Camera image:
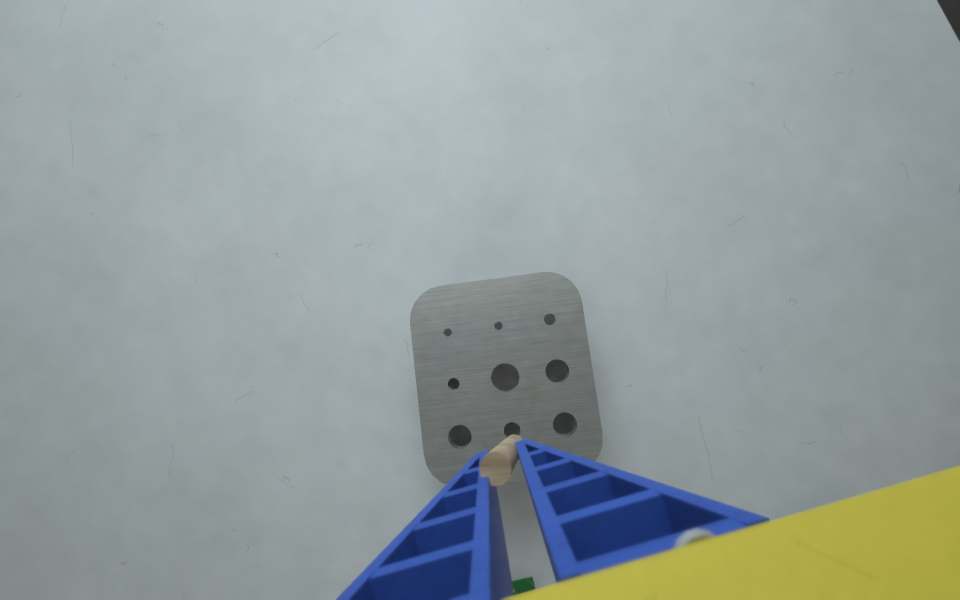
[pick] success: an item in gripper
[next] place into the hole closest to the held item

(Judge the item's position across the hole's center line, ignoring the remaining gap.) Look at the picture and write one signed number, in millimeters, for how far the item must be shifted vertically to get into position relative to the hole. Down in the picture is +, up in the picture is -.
+1.0 mm

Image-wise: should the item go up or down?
Down

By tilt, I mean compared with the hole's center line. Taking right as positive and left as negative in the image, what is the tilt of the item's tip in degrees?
5°

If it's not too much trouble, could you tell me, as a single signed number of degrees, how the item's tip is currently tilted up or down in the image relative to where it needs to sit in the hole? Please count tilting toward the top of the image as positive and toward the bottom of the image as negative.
-7°

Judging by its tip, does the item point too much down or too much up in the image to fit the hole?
down

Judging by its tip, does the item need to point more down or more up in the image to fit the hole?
up
